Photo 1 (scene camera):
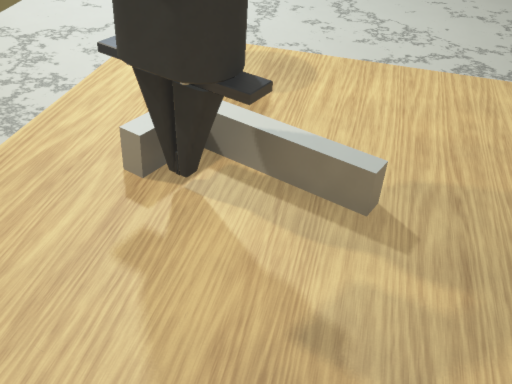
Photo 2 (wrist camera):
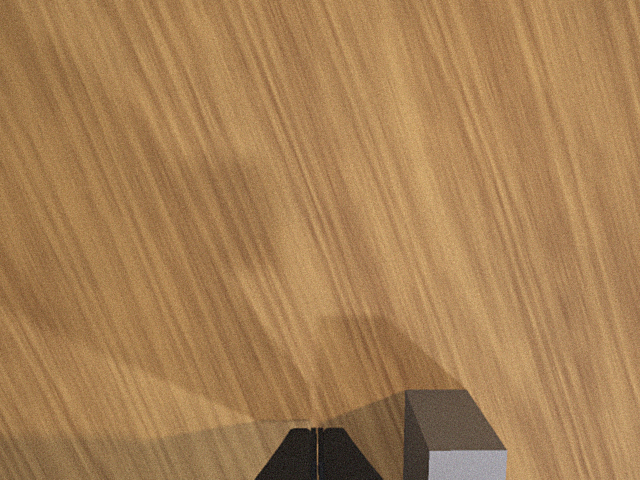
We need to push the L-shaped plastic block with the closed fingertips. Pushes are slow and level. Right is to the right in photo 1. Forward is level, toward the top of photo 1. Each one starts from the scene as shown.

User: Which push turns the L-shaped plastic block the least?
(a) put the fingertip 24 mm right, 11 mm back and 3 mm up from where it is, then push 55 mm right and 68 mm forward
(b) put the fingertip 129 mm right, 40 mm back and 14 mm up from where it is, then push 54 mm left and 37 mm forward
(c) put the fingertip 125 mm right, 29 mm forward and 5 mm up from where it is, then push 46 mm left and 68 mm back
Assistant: (b)
